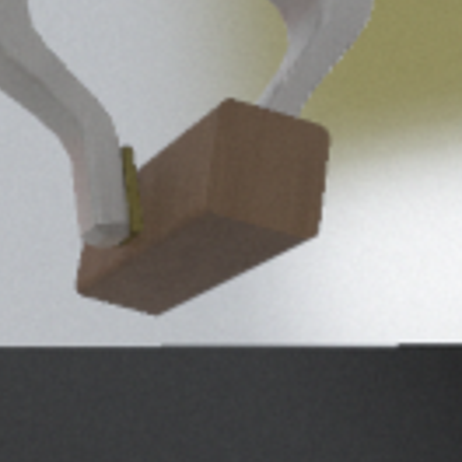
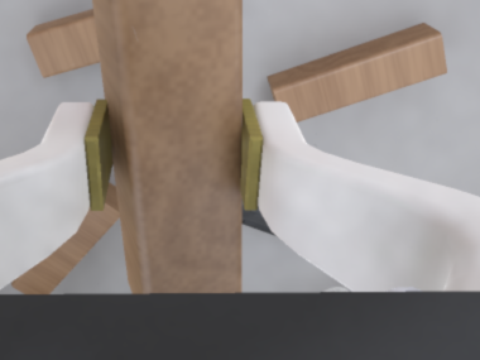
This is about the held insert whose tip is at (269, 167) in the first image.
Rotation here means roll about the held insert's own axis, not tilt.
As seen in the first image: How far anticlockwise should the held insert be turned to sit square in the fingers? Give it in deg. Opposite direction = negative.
18
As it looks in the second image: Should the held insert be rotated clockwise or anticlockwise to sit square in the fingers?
Clockwise
